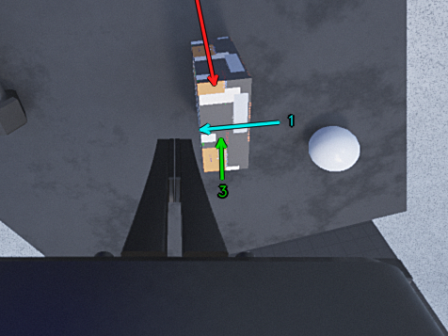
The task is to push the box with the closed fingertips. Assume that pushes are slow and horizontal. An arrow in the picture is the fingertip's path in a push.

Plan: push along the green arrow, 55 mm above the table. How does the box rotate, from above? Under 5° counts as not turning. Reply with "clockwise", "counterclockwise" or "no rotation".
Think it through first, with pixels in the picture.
The push goes from (222, 178) to (221, 139).
In the picture, it goes mostly up.
The center of mass is at (217, 100). Projected to the push's height, it's at (219, 108).
The push's line passes through the center of mass.
Pushing up, through the center of mass, slides it with almost no turn.
Answer: no rotation
